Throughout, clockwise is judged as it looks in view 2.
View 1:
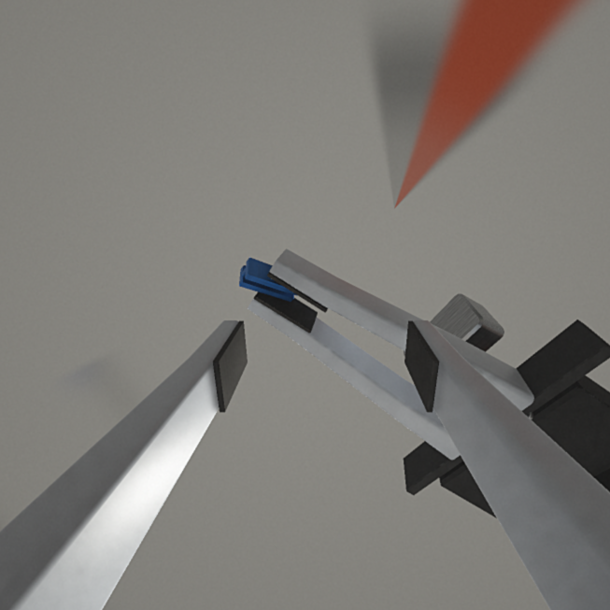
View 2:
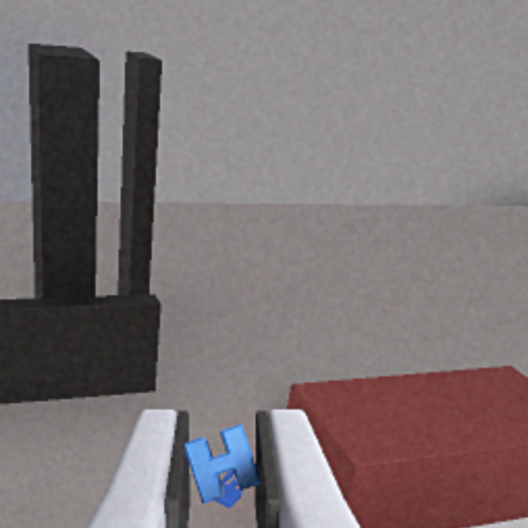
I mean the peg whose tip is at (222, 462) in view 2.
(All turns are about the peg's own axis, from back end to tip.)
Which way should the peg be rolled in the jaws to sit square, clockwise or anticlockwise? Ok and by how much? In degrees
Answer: clockwise, 19°

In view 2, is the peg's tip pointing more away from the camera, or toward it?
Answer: away
